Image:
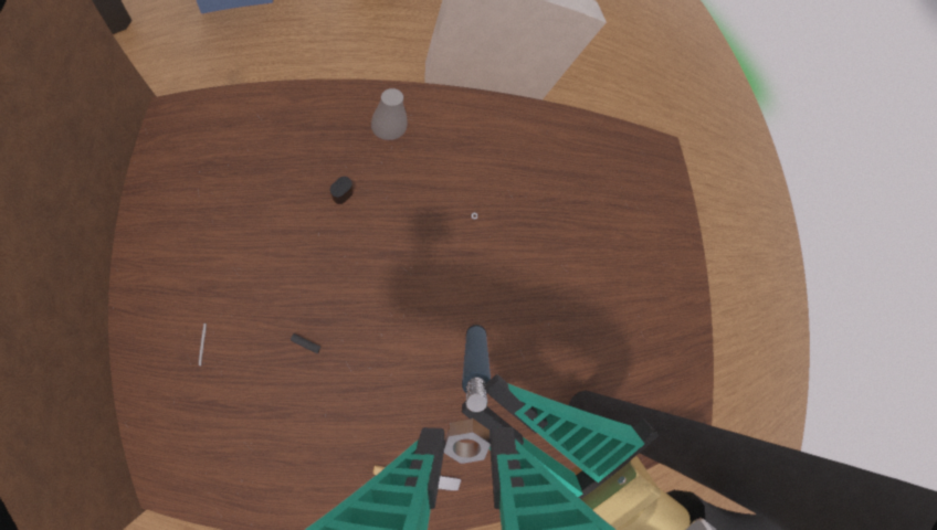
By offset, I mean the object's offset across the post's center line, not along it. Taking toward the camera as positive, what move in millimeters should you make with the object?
1.4 mm

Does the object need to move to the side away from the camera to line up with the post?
No

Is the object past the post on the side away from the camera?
Yes

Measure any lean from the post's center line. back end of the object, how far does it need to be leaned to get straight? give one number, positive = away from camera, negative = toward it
-8°

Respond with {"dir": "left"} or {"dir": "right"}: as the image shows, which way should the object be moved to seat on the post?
{"dir": "right"}

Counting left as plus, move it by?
-3.8 mm
